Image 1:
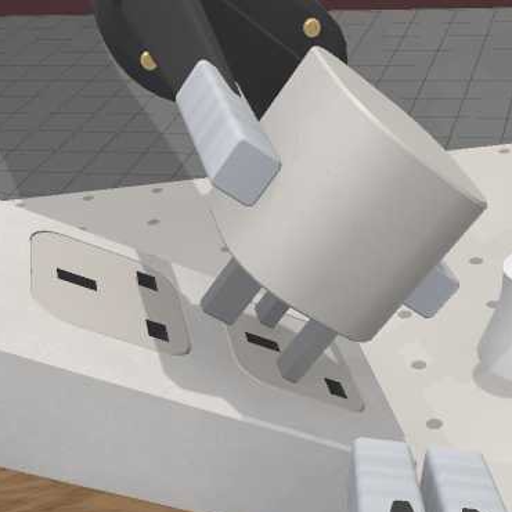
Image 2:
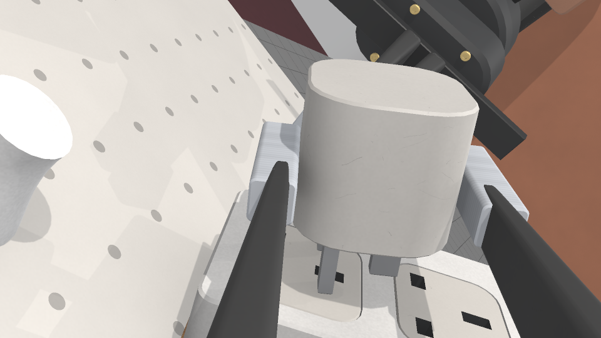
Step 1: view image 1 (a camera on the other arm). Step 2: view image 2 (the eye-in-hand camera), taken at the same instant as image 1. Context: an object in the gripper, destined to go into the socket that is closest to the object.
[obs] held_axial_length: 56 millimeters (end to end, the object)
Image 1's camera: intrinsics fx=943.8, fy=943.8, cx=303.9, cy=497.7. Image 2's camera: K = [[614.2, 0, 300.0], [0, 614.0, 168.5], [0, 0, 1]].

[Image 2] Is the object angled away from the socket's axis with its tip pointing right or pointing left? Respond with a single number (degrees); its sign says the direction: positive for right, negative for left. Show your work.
Tip at (356, 269)
50 mm back along its center line: (386, 104)
If it were straight, that would be at (421, 114)
The difference has a component of 36.6 px left
At about 3.94 px/mm, that's 36.6 / 3.94 = 9.3 mm
Its rear end leans asin(9.3 / 50) = 11° that way, so its tip points right
=> 11
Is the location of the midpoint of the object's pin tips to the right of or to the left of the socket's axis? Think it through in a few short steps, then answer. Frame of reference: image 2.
Tip at (356, 269), socket at (304, 266)
Gap along the axis ≈ 2.6 mm
Pushed straight in, it lands at (353, 277)
Its miss has a component of 49.7 px right
Scale that way ≈ 3.49 px/mm
Offset = 49.7 / 3.49 = 14.2 mm
=> right
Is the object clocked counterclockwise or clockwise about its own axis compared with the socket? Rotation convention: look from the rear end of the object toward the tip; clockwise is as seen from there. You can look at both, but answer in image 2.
counterclockwise
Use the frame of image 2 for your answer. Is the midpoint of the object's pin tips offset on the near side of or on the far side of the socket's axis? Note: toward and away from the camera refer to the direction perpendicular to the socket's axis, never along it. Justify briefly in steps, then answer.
Image 2: tip at (356, 269), socket at (304, 266)
Image 1: tip at (241, 328), socket at (290, 351)
Let g be the gap along the axis, d the offset away from image 2's camera, and s the offset to the right in image 2
s ≈ 14.2 mm
In image 2 it looks 4.4 mm out along the axis: 0.84 g + 0.54 d - 0.03 s = 4.4
In image 1 it looks -1.0 mm out along the axis: 0.92 g - 0.38 d - 0.12 s = -1.0
Solving: g = 2.7 mm, d = 4.7 mm
=> far side
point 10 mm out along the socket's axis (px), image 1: (309, 316)
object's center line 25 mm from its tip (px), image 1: (308, 242)
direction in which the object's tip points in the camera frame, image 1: [-0.61, 0.66, 0.43]
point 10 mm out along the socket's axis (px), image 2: (315, 237)
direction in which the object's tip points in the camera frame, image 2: [-0.12, 0.91, 0.39]
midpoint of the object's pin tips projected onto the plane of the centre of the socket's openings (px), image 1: (236, 338)
